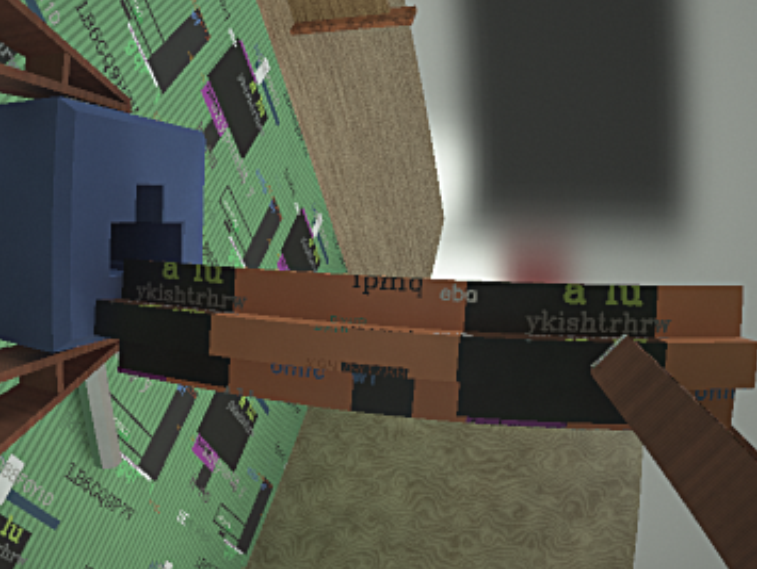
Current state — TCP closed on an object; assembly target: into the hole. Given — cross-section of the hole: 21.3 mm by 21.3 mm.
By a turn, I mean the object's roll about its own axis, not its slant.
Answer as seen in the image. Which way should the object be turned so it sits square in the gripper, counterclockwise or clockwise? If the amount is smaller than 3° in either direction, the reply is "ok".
Counterclockwise
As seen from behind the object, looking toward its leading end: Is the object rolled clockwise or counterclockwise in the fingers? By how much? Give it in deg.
Clockwise, 6°
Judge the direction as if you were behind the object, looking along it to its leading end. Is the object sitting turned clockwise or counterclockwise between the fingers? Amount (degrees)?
Clockwise, 6°
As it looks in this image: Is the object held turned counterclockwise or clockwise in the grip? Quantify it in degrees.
Clockwise, 6°
